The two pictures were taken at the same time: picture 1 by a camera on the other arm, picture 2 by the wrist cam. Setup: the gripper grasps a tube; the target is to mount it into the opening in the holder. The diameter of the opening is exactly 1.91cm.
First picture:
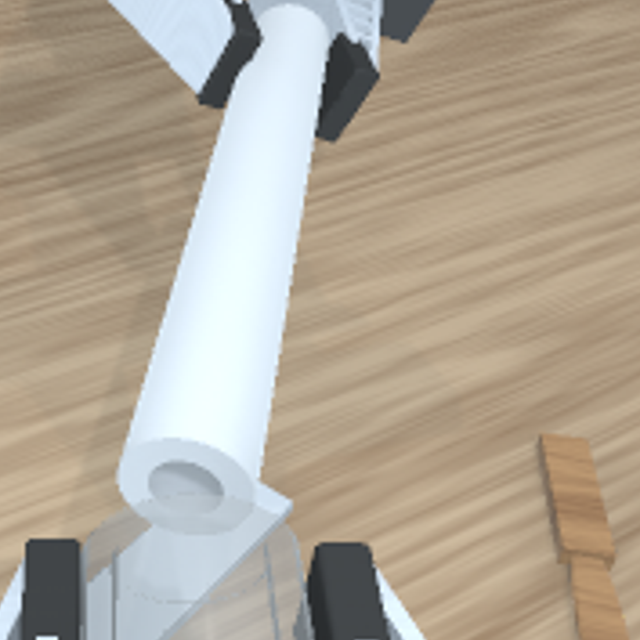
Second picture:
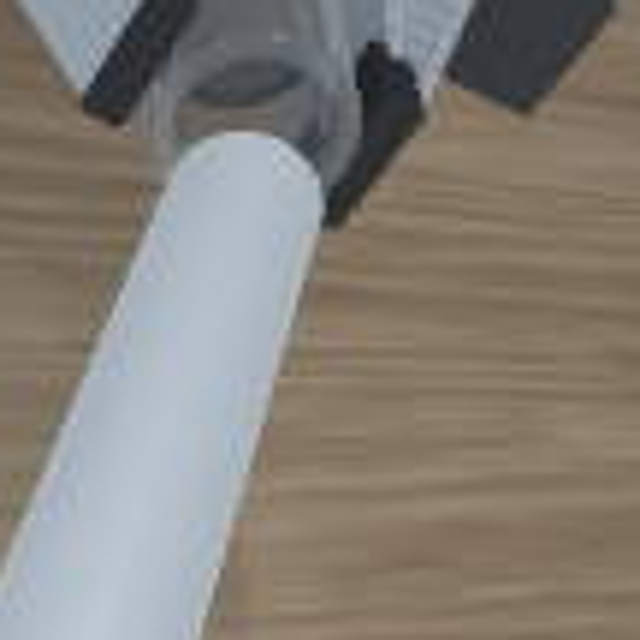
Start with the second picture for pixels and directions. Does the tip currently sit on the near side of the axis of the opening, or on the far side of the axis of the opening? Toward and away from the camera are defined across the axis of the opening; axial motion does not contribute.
far side
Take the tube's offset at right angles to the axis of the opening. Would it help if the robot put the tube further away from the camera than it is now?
No
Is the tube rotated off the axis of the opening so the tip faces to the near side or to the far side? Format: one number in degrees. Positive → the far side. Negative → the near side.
5
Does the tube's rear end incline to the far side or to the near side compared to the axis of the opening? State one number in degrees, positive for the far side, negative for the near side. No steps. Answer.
-5
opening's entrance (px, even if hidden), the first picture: (189, 557)
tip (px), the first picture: (185, 488)
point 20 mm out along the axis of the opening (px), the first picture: (180, 429)
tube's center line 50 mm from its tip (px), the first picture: (236, 266)
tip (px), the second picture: (243, 201)
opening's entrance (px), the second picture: (251, 132)
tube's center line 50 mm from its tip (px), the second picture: (155, 447)
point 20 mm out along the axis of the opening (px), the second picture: (264, 221)
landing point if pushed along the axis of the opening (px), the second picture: (237, 148)
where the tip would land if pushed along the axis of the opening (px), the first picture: (191, 570)
